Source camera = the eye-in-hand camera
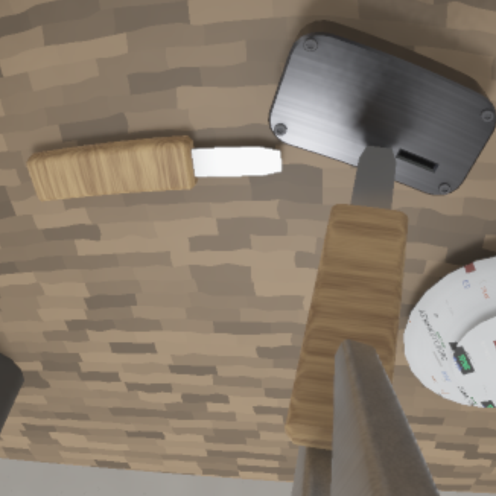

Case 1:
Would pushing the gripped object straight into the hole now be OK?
No. Swing the gripped object's rear end 8 degrees to the right and 11 degrees toward the viewer, pivoting on its tip. Turn it 19 degrees clockwise, as seen from its rear end. Shift the gripped object 12 mm to the right and 7 mm away from the viewer. Then slide it straight in.

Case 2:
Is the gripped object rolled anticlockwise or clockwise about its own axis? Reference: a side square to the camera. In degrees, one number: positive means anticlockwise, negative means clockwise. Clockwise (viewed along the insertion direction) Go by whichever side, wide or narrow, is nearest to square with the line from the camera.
3

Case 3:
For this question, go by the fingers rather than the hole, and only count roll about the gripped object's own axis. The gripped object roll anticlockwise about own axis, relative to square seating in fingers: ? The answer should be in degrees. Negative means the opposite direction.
18
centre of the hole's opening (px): (417, 160)
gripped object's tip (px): (379, 147)
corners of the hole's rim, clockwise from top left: (401, 150), (436, 165), (433, 170), (398, 156)
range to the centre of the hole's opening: 19.0 cm
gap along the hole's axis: 1 mm
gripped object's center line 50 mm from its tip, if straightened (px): (385, 223)
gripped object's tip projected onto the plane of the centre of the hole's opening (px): (379, 147)
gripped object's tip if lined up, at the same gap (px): (417, 161)
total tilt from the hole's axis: 14 degrees
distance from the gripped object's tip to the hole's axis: 14 mm
